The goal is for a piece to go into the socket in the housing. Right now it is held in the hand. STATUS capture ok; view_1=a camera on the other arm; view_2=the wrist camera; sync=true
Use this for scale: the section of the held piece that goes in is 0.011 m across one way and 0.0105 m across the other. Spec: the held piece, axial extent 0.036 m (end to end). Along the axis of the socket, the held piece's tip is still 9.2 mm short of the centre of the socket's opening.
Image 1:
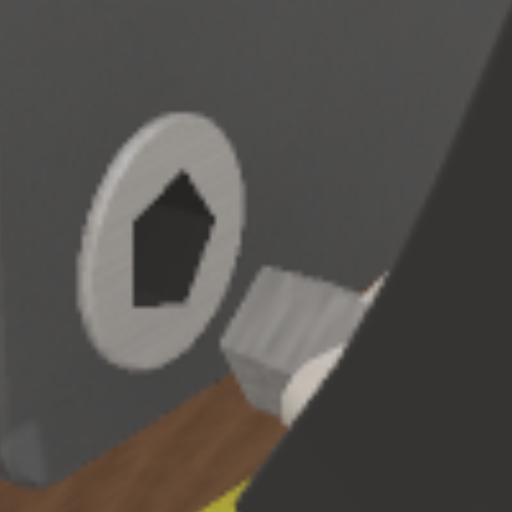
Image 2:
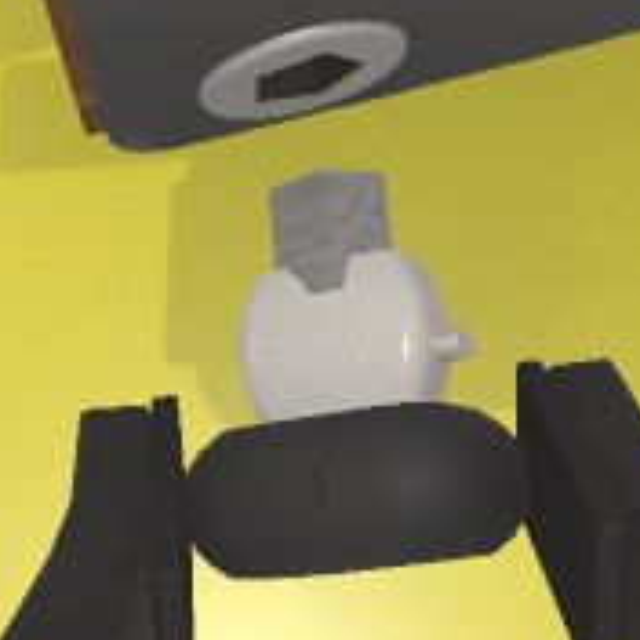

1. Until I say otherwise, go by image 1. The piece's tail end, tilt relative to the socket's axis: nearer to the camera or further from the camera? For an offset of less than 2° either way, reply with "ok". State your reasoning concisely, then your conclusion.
Tip at [269, 330]
10 mm back along its center line: [368, 370]
If it were straight, that would be at [382, 362]
The difference has a component of 8.9 px nearer to the camera
At about 6.48 px/mm, that's 8.9 / 6.48 = 1.4 mm
Its tail end leans asin(1.4 / 10) = 8° that way, so its tip points further from the camera
So: Nearer

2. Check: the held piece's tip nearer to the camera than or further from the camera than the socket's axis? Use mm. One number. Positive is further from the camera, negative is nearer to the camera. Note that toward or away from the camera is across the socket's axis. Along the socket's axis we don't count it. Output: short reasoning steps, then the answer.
Image 1: tip at [269, 330], socket at [170, 244]
Image 2: tip at [327, 184], socket at [305, 78]
Let g be the gap along the axis, d the offset away from image 1's camera, and s the offset downward in image 1
s ≈ 4.2 mm
In image 1 it looks 8.9 mm out along the axis: 0.84 g + 0.55 d - 0.01 s = 8.9
In image 2 it looks -0.7 mm across the axis (right is positive): 0.81 d - 0.59 s = -0.7
Solving: g = 9.2 mm, d = 2.2 mm
So: 2.2

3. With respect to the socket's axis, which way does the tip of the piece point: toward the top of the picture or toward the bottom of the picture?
Up

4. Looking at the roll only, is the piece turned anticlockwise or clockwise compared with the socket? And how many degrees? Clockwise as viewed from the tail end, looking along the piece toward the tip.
27° anticlockwise
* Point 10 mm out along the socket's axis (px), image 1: [279, 274]
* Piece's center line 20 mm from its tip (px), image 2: [349, 393]
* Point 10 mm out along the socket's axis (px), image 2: [333, 177]
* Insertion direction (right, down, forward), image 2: [-0.23, -0.90, 0.37]
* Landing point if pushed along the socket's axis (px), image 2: [302, 95]
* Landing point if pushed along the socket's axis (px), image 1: [170, 301]
